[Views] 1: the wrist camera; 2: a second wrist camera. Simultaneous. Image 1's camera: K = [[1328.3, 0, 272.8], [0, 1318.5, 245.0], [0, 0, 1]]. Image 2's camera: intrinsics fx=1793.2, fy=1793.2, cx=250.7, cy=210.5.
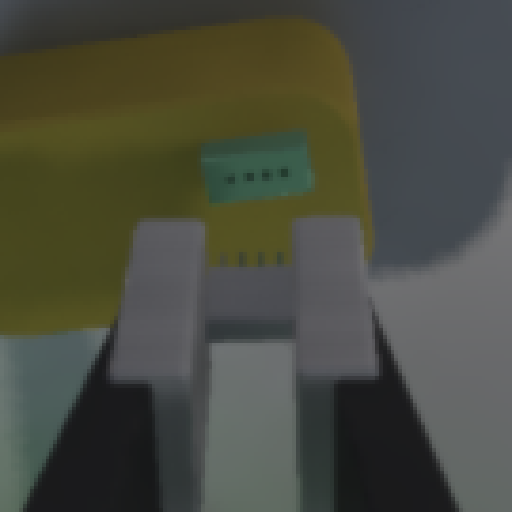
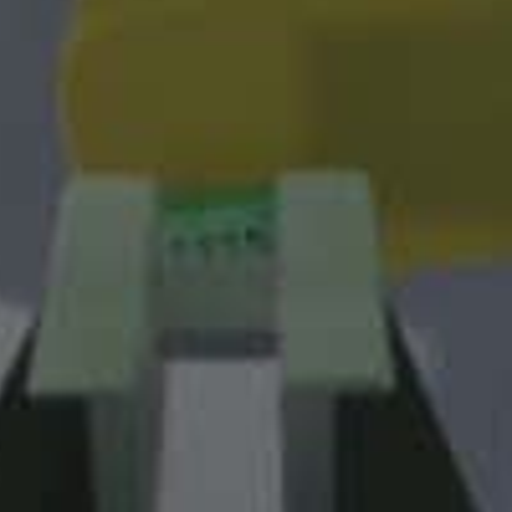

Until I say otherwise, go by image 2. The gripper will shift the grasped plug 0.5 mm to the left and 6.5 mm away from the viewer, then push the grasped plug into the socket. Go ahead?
Not yet. Turn the grasped plug 7 degrees anticlockwise, as seen from its back end. Then make that move, and guide it straight in.
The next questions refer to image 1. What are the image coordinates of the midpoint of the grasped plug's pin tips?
x=251, y=255
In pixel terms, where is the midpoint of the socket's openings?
x=257, y=176
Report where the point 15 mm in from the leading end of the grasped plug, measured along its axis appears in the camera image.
x=249, y=313
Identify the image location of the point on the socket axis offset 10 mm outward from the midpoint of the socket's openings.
x=256, y=209
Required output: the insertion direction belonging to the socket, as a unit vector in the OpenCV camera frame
[0.00, -0.49, 0.87]
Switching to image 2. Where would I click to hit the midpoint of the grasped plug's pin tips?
x=222, y=241
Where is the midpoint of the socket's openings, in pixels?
x=217, y=241
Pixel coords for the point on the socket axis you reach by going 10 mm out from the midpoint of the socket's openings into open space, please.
x=215, y=289
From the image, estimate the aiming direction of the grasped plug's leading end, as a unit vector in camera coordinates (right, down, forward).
[0.00, -0.49, 0.87]
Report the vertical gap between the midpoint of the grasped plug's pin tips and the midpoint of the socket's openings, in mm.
11.3 mm
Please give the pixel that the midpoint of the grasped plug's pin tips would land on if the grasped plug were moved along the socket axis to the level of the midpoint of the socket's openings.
x=223, y=189
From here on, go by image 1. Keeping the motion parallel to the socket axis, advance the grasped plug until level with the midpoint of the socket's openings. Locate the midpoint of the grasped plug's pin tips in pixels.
x=252, y=216
